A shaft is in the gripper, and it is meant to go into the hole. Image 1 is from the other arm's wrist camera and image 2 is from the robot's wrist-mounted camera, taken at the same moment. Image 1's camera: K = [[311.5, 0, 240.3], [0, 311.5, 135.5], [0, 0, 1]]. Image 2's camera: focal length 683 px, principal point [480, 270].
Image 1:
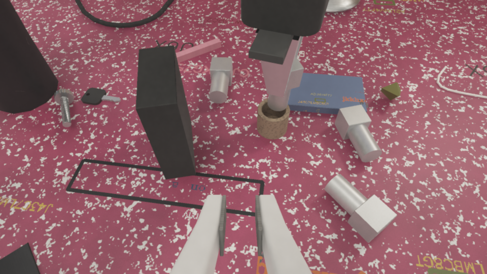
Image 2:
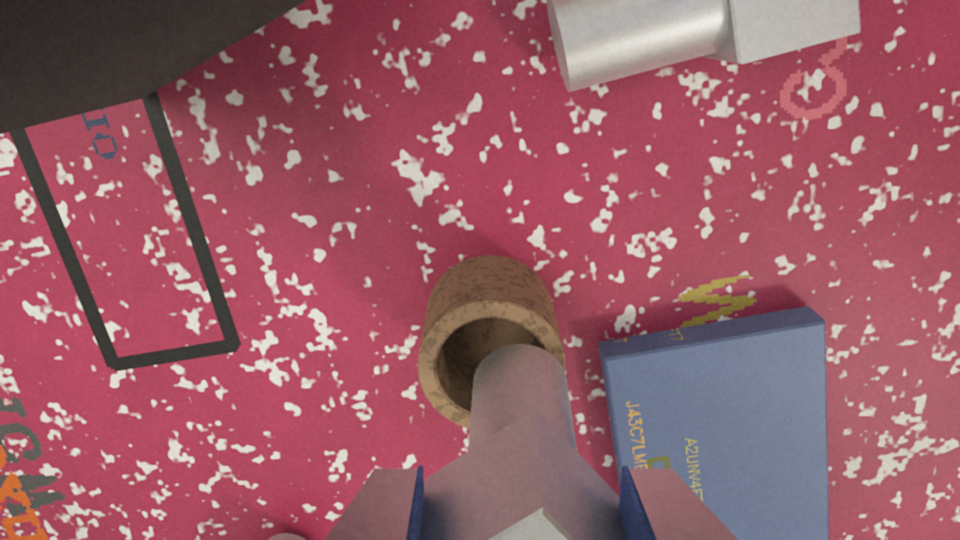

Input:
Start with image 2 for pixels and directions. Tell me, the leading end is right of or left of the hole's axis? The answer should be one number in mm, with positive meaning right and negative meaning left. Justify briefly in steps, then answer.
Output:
Leading end at [519, 384], hole at [491, 369]
Gap along the axis ≈ 2.8 mm
Pushed straight in, it lands at [519, 377]
Its miss has a component of 26.8 px right
Scale that way ≈ 4.72 px/mm
Offset = 26.8 / 4.72 = 5.7 mm
=> +5.7
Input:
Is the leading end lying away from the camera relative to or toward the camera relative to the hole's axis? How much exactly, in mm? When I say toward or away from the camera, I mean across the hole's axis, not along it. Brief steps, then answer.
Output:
Image 2: leading end at [519, 384], hole at [491, 369]
Image 1: leading end at [277, 103], hole at [273, 109]
Let g be the gap along the axis, d the offset away from image 2's camera, and s the offset to the right in image 2
s ≈ 5.7 mm
In image 2 it looks 3.3 mm out along the axis: 0.48 g + 0.88 d - 0.04 s = 3.3
In image 1 it looks 5.9 mm out along the axis: 0.67 g - 0.08 d + 0.73 s = 5.9
Solving: g = 2.9 mm, d = 2.4 mm
=> 2.4 mm away
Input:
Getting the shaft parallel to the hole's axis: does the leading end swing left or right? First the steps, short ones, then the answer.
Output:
Leading end at [519, 384]
30 mm back along its center line: [523, 484]
If it were straight, that would be at [529, 475]
The difference has a component of 7.1 px left
At about 5.95 px/mm, that's 7.1 / 5.95 = 1.2 mm
Its rear end leans asin(1.2 / 30) = 2° that way, so its leading end points right
=> left
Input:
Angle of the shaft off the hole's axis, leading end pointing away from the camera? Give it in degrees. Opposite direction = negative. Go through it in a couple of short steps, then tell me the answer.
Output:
If it were straight, the shaft would be seen about 30° from end-on
It's seen about 33° from end-on
Its rear end leans 33 - 30 = 3° away from the camera, so its leading end points toward the camera
=> -3
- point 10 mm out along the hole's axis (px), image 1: [274, 102]
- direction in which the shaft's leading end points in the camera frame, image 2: [0.04, -0.41, 0.91]
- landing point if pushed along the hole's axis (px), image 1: [277, 105]
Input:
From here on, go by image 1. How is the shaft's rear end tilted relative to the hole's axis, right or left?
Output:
right
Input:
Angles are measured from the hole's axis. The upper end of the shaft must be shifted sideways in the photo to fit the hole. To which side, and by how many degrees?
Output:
Left, 3°
